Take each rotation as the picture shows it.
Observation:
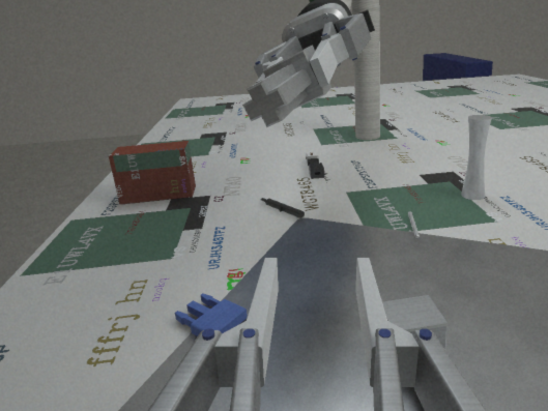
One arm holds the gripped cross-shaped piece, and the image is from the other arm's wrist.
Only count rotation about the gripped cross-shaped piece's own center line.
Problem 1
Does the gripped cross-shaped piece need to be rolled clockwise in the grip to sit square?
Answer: Yes
